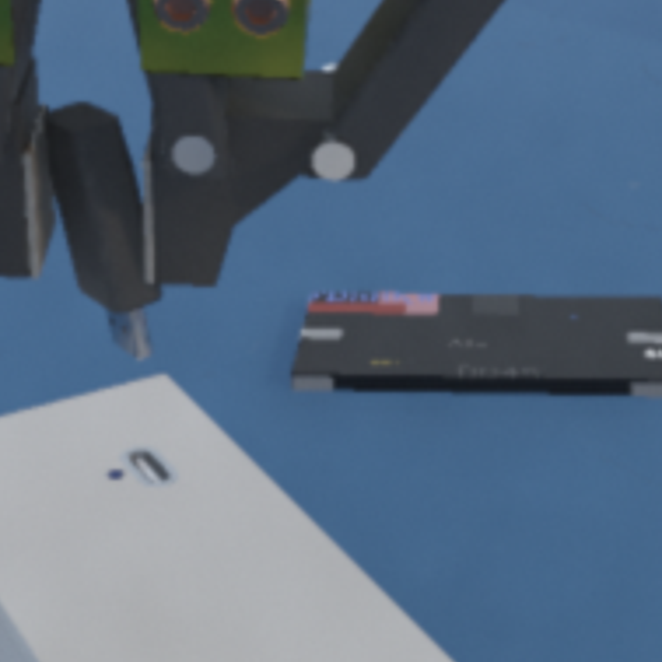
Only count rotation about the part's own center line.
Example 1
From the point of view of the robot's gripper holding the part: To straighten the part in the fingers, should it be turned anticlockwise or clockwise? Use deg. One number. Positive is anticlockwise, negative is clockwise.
-31
